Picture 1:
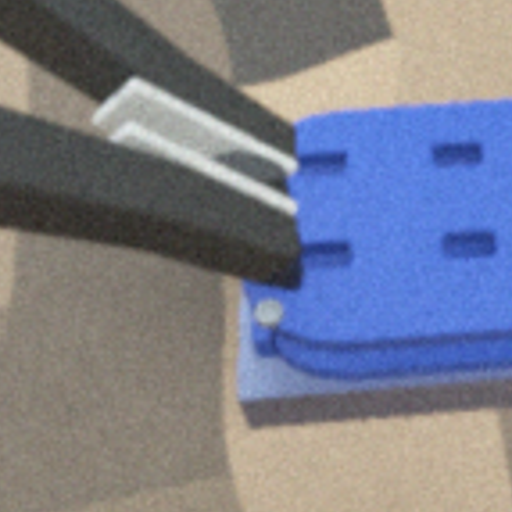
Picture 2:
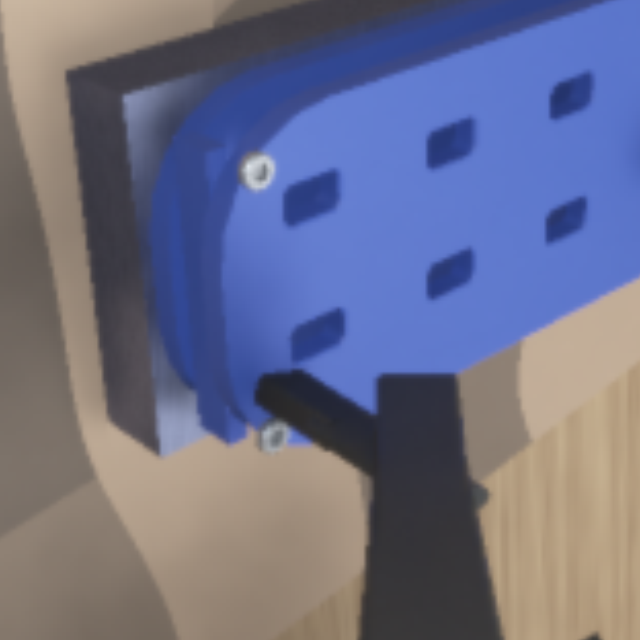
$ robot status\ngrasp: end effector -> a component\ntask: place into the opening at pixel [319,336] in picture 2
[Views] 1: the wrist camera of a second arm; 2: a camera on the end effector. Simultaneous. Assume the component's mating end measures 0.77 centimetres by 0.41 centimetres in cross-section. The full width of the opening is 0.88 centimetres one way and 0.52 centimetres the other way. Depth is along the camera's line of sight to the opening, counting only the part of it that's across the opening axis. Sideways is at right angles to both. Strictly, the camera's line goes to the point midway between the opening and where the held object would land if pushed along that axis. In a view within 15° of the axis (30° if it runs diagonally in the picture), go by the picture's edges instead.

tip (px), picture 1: x=279, y=278
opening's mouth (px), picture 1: x=324, y=254
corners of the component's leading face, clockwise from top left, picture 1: x=260, y=262, x=307, y=271, x=299, y=294, x=252, y=284
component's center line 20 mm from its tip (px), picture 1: x=261, y=211
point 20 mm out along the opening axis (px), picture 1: x=311, y=180
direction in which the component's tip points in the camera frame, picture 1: [0.00, 0.55, 0.84]
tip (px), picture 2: x=278, y=385
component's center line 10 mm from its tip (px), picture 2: x=332, y=420
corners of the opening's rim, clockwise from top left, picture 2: x=291, y=330, x=344, y=305, x=346, y=341, x=293, y=367
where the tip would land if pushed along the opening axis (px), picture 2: x=276, y=385
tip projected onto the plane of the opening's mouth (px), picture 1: x=280, y=279
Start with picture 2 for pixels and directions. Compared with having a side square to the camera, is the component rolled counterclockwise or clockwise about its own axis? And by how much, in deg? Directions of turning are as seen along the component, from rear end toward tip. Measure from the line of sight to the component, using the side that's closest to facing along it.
28.8° counterclockwise
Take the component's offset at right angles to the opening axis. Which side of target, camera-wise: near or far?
Near.
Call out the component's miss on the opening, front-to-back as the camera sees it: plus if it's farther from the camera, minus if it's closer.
-2.4 mm
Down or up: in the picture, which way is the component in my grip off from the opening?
down
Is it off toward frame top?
No
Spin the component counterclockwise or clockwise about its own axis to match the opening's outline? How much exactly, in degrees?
17.9° counterclockwise
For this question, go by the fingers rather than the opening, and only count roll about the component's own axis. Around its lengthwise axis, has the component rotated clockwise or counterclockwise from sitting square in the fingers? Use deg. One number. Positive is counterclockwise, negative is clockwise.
-17.9
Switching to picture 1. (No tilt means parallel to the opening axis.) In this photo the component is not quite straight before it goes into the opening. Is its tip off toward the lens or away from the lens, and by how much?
Away from the lens, 2.9°
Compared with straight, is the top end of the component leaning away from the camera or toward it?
Toward
